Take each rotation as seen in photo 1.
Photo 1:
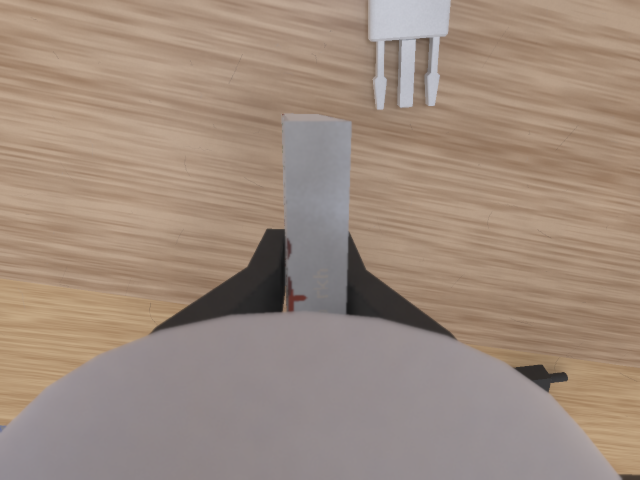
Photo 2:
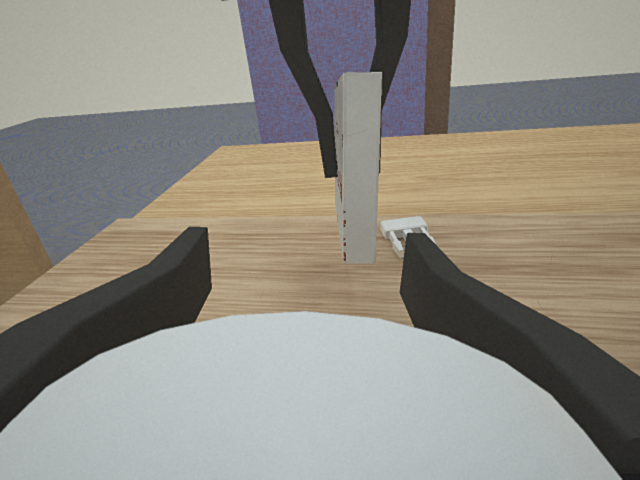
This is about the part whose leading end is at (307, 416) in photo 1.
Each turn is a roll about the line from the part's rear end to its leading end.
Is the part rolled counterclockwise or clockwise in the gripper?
counterclockwise
